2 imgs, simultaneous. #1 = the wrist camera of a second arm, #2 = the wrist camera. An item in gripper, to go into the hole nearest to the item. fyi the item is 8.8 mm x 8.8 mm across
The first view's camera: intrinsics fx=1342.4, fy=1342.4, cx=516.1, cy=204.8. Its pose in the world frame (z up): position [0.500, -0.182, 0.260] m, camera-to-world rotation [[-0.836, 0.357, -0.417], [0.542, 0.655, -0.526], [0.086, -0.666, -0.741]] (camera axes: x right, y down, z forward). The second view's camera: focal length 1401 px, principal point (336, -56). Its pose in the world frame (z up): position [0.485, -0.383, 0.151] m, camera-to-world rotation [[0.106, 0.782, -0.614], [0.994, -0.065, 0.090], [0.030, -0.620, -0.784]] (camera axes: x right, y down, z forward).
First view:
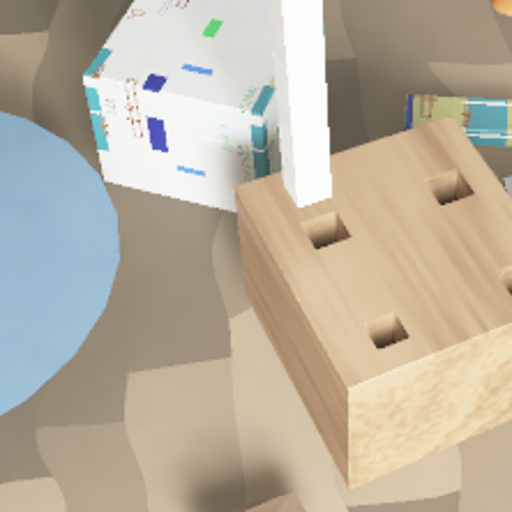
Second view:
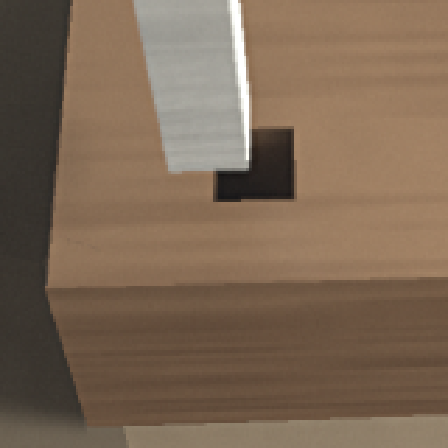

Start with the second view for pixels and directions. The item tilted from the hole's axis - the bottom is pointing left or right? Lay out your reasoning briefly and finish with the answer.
Bottom at (209, 136)
20 mm back along its center line: (194, 35)
If it were straight, that would be at (201, 34)
The difference has a component of 7.6 px left
At about 10.02 px/mm, that's 7.6 / 10.02 = 0.8 mm
Its top leans asin(0.8 / 20) = 2° that way, so its bottom points right
=> Right

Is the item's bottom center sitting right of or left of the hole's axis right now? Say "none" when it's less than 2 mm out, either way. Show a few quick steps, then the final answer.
Bottom at (209, 136), hole at (253, 163)
Gap along the axis ≈ 10.8 mm
Pushed straight in, it lands at (213, 183)
Its miss has a component of 41.2 px left
Scale that way ≈ 8.49 px/mm
Offset = 41.2 / 8.49 = 4.9 mm
=> Left

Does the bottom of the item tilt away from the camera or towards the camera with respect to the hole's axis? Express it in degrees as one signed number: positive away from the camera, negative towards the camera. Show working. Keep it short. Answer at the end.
If it were straight, the item would be seen about 31° from end-on
It's seen about 31° from end-on
Its top leans 31 - 31 = 0°
=> 0

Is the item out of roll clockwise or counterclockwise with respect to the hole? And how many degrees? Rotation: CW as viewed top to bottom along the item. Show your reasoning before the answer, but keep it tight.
Across its bottom, its midline runs from (170, 138) to (249, 135)
Matched to the hole, that would run from (170, 138) to (249, 135)
So it's rolled about 0°
=> 0 degrees

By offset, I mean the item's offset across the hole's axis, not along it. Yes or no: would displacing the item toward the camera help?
No

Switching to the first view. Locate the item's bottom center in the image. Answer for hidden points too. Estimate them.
(307, 191)

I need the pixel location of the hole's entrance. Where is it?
(325, 230)

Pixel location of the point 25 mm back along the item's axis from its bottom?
(302, 116)

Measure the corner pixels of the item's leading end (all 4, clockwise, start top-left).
(283, 185), (316, 174), (331, 197), (298, 208)

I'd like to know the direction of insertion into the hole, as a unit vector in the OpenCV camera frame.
[-0.09, 0.67, 0.74]

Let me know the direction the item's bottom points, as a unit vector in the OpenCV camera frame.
[-0.06, 0.69, 0.72]

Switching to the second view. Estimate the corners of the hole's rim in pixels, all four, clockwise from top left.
(213, 129), (293, 127), (295, 199), (212, 201)

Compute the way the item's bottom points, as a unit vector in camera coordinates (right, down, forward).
[0.01, 0.62, 0.79]

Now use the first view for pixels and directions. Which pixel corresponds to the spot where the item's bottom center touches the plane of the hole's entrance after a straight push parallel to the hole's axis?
(308, 220)

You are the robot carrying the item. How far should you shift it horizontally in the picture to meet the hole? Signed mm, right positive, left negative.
+4.1 mm

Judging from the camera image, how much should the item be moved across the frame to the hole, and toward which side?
4.1 mm toward the right

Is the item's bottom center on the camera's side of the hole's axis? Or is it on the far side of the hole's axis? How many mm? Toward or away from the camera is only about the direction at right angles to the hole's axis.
3.4 mm to the far side
